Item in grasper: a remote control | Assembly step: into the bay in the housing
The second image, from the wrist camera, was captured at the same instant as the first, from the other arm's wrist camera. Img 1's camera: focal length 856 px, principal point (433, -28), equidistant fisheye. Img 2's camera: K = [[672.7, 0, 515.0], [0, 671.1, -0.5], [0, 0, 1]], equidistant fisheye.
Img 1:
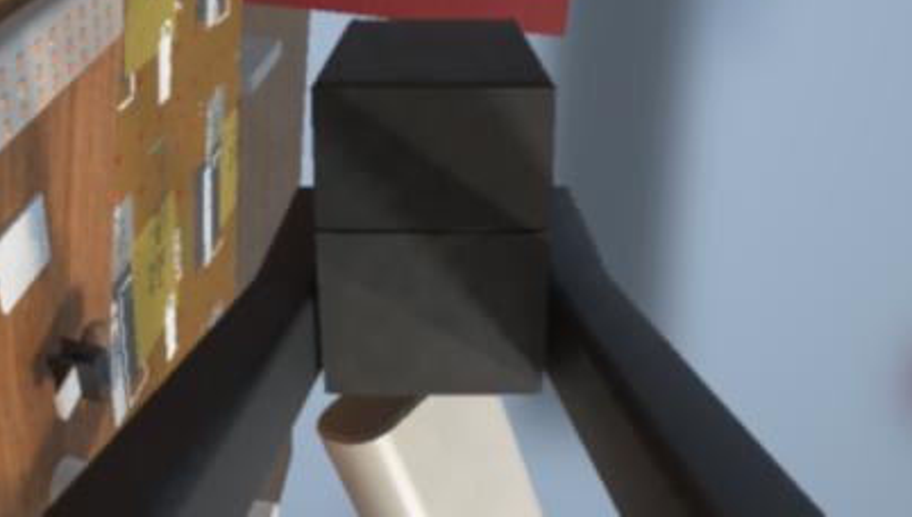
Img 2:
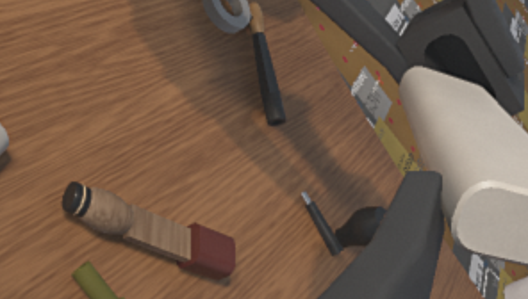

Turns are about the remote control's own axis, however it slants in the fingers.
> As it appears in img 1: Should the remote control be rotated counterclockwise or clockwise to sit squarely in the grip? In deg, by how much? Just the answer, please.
Clockwise, 20°
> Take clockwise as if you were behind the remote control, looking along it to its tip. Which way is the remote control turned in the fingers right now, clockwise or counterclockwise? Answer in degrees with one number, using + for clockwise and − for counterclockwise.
+20
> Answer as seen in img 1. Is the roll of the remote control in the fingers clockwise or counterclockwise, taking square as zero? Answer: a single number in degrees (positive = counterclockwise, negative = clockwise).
+20
